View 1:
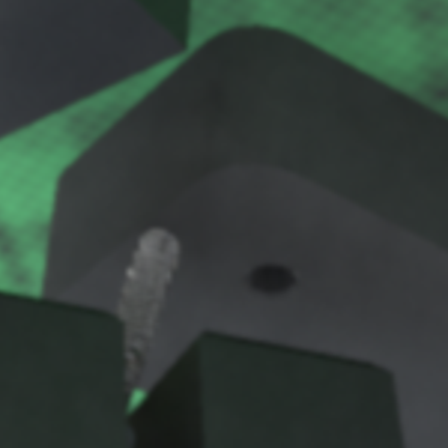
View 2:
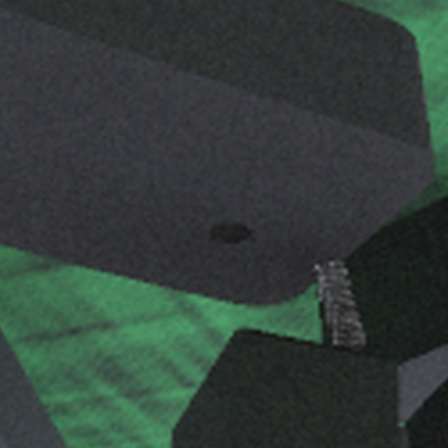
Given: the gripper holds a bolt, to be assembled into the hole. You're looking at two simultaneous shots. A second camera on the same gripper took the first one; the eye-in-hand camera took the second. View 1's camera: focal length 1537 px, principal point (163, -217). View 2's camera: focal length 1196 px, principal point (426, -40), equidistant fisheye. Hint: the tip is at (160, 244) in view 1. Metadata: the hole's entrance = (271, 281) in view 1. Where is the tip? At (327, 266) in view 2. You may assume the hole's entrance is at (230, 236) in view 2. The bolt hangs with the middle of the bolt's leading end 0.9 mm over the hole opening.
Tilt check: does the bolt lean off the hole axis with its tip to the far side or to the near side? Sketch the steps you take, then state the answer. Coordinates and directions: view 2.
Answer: If it were straight, the bolt would be seen about 61° from end-on
It's seen about 69° from end-on
Its back end leans 69 - 61 = 8° to the far side, so its tip points to the near side
Answer: near side

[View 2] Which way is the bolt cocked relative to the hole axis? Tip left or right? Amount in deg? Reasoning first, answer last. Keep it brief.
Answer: Tip at (327, 266)
10 mm back along its center line: (358, 366)
If it were straight, that would be at (336, 364)
The difference has a component of 21.9 px right
At about 11.39 px/mm, that's 21.9 / 11.39 = 1.9 mm
Its back end leans asin(1.9 / 10) = 11° that way, so its tip points left
Answer: 11° left

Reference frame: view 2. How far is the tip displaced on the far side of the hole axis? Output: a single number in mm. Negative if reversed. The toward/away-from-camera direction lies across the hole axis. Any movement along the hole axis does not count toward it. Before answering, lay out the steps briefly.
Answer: View 2: tip at (327, 266), hole at (230, 236)
View 1: tip at (160, 244), hole at (271, 281)
Let g be the gap along the axis, d the offset away from view 2's camera, and s the offset to the right in view 2
s ≈ 8.6 mm
In view 2 it looks 3.0 mm out along the axis: 0.86 g + 0.52 d - 0.02 s = 3.0
In view 1 it looks -2.4 mm out along the axis: 0.83 g - 0.56 d - 0.06 s = -2.4
Solving: g = 0.9 mm, d = 4.7 mm
Answer: 4.7

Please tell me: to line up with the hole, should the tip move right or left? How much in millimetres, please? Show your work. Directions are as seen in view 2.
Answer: Tip at (327, 266), hole at (230, 236)
Gap along the axis ≈ 0.9 mm
Pushed straight in, it lands at (327, 258)
Its miss has a component of 95.6 px right
Scale that way ≈ 11.07 px/mm
Offset = 95.6 / 11.07 = 8.6 mm
Answer: 8.6 mm left

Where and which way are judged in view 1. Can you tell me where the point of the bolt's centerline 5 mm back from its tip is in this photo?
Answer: (143, 296)

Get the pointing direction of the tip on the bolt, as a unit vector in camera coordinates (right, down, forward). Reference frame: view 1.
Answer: [0.24, -0.48, 0.85]

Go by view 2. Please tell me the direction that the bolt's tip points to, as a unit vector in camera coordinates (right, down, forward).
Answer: [-0.30, -0.78, 0.55]

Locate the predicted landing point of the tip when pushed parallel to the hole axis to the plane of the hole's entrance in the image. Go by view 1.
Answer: (161, 233)

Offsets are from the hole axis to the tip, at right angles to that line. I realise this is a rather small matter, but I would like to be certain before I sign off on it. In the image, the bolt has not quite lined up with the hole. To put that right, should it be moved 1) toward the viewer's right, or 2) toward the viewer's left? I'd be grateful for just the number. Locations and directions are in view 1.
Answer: 1

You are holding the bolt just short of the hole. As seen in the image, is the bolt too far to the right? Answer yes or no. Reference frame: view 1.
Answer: No
